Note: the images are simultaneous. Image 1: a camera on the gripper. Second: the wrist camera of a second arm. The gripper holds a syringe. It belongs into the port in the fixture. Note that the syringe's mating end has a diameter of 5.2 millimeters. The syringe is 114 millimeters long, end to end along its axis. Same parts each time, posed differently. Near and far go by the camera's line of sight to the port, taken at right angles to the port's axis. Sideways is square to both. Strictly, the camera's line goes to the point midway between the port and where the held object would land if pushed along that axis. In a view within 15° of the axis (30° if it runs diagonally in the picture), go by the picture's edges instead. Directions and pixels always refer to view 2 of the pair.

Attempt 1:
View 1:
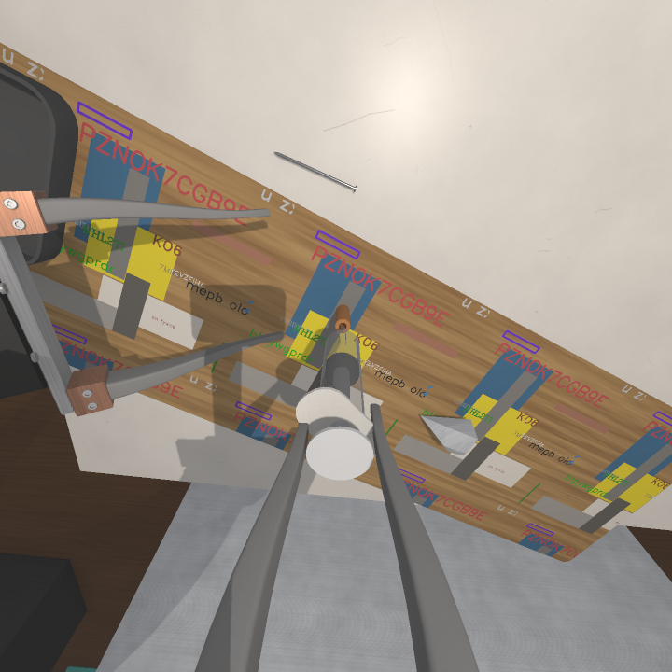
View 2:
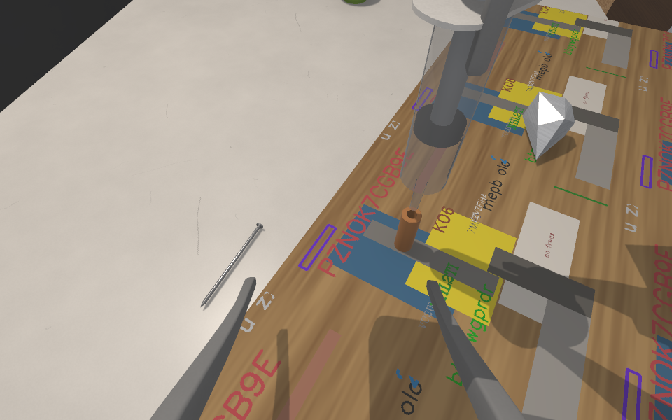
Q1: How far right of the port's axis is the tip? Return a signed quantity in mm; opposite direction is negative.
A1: 0
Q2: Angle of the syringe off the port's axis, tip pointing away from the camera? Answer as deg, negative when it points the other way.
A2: +0.2

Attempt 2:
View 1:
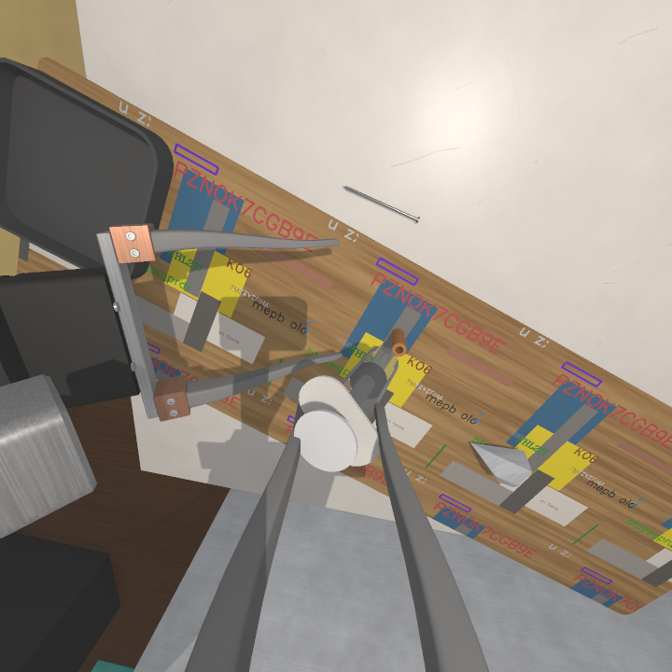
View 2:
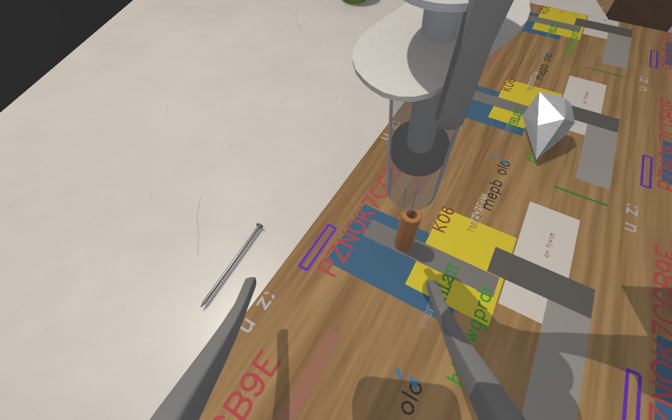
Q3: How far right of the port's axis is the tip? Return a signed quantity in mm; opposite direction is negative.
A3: -3
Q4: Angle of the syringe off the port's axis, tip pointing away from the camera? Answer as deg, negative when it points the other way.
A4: +14.6
